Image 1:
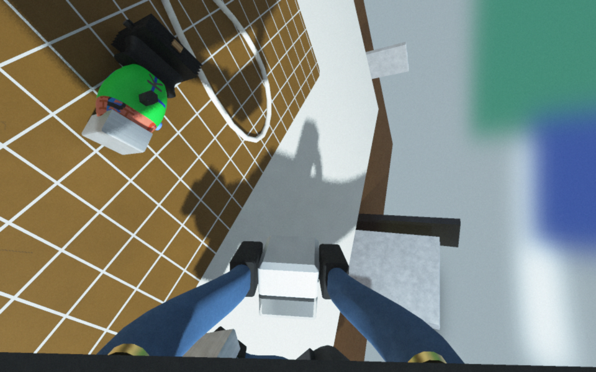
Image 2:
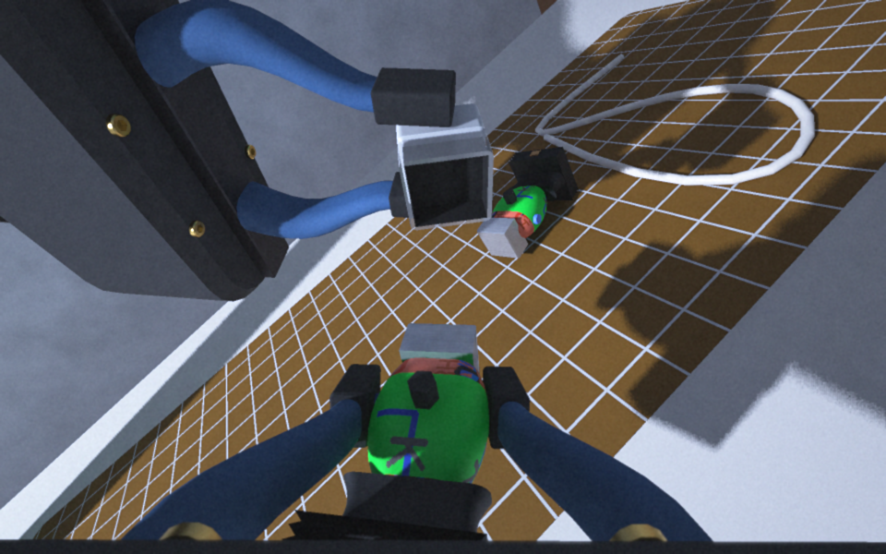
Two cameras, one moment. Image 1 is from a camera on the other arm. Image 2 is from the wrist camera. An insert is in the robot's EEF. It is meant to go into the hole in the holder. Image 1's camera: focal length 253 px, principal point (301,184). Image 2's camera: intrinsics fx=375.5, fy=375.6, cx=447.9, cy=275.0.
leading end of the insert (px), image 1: (206,345)
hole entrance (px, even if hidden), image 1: (289,296)
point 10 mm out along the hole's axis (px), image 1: (289,314)
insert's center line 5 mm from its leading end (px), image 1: (209,355)
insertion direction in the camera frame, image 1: [0.03, -0.94, -0.33]
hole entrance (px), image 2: (449,194)
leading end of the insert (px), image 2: (445,347)
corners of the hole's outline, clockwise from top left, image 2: (403,166), (488,155), (487,217), (415,227)
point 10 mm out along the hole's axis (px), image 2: (454,220)
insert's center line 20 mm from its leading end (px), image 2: (433,405)
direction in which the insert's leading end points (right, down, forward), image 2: [0.14, -0.59, 0.80]
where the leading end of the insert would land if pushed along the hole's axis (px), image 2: (437,281)
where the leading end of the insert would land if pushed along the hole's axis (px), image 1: (200,302)
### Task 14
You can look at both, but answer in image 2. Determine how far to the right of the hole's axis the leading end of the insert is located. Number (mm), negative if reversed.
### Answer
-7
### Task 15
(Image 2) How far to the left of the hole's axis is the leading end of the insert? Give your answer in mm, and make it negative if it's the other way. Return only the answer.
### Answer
7
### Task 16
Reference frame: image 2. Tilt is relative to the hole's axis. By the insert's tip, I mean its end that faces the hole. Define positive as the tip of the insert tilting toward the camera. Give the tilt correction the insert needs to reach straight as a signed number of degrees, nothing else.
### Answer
17
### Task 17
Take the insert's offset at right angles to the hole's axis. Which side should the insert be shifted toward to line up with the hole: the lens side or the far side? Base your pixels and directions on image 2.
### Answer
the lens side
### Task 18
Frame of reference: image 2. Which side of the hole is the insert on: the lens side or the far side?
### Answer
the far side
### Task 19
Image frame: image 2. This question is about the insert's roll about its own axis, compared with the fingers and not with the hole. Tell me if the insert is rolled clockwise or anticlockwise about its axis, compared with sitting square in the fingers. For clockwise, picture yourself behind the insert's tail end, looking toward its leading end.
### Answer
anticlockwise
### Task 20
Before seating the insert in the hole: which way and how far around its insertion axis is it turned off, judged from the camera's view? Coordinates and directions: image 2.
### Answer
counterclockwise 2°
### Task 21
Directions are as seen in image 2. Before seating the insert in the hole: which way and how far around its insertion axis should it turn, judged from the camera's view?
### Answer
clockwise 2°
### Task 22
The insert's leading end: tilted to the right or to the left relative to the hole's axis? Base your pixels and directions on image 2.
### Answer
right
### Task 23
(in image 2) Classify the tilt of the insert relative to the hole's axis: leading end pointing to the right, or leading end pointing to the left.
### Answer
right
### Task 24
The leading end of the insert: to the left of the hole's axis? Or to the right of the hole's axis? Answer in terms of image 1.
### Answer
left
